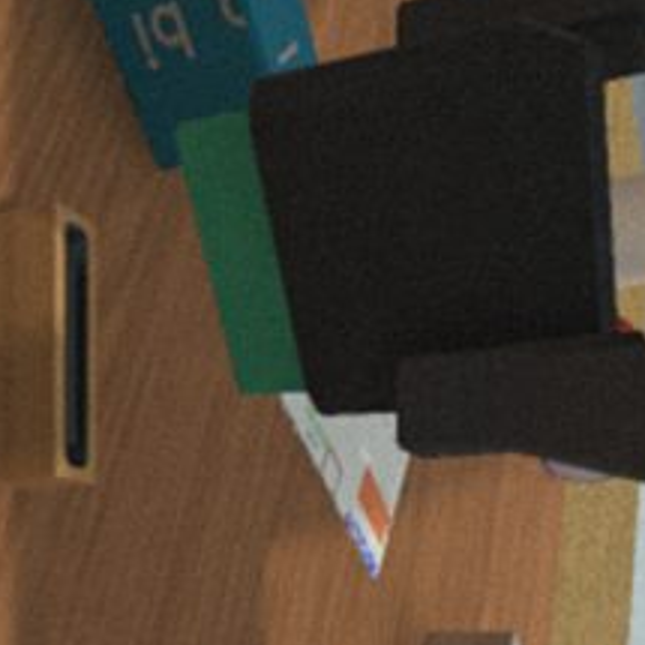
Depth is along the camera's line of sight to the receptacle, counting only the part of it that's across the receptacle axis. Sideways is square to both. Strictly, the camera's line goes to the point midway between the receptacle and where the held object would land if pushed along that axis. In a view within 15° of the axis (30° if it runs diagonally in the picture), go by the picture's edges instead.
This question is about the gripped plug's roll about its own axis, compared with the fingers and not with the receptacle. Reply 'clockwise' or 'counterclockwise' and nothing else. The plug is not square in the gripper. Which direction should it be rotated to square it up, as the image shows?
clockwise
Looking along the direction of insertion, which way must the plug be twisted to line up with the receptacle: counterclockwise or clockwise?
clockwise
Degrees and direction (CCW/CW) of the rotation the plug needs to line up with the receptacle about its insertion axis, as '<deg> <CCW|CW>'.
31 CW
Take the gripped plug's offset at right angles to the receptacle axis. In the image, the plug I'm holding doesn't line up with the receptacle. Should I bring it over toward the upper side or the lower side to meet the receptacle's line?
lower
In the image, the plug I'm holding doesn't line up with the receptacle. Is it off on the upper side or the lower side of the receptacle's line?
upper
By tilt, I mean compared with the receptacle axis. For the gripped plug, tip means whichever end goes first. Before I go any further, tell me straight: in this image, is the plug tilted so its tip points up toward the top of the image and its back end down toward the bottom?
Yes
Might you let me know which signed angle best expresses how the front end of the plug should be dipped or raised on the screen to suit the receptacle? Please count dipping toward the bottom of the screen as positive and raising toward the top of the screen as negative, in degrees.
+2°
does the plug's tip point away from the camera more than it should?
yes
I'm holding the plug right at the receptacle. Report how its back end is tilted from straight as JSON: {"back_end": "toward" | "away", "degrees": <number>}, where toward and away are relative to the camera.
{"back_end": "toward", "degrees": 3}
